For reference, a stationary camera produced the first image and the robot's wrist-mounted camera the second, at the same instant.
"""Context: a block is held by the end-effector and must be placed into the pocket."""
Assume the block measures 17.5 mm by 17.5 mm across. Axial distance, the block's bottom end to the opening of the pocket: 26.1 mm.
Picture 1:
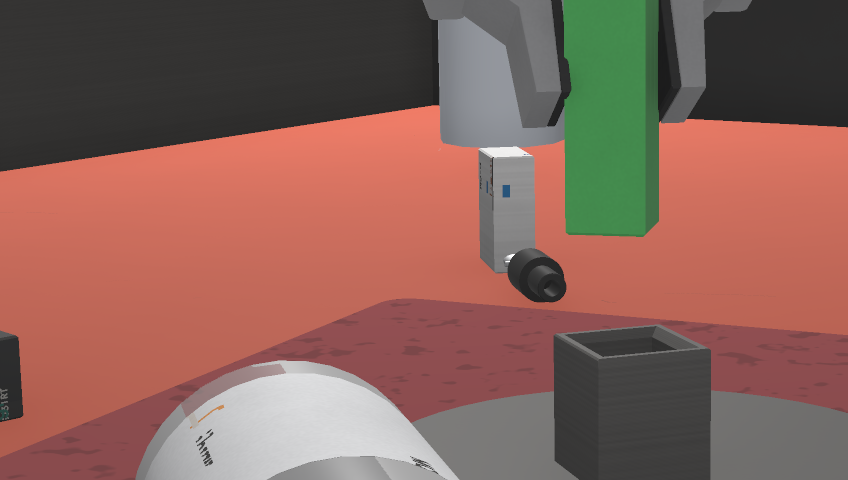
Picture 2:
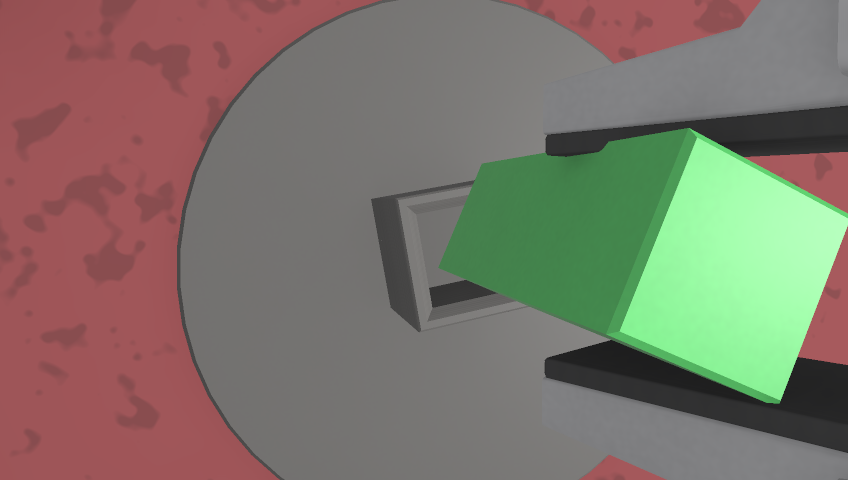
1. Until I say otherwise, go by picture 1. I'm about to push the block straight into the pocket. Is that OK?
No. Twist the block 34 deg anticlockwise, as seen from its rear end. Shift the block 0.0039 m to the right and 0.0037 m further from the camera. Then guide it straight in.

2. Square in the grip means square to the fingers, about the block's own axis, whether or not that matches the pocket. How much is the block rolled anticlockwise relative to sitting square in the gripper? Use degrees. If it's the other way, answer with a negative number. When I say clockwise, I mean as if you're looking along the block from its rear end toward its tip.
-24
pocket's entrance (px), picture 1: (630, 340)
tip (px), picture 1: (612, 229)
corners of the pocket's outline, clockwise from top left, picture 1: (575, 335), (652, 328), (687, 346), (607, 354)
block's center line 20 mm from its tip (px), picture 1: (612, 139)
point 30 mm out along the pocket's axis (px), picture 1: (630, 209)
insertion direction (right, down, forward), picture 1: [0.02, 0.98, 0.17]
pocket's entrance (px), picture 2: (472, 252)
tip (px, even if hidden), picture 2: (507, 237)
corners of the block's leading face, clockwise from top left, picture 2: (482, 168), (569, 210), (531, 303), (442, 265)
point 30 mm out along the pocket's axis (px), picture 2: (532, 268)
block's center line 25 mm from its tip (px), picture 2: (582, 248)
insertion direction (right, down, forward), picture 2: [-0.24, -0.04, 0.97]
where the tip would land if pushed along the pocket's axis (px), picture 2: (459, 229)
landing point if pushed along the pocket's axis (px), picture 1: (613, 344)
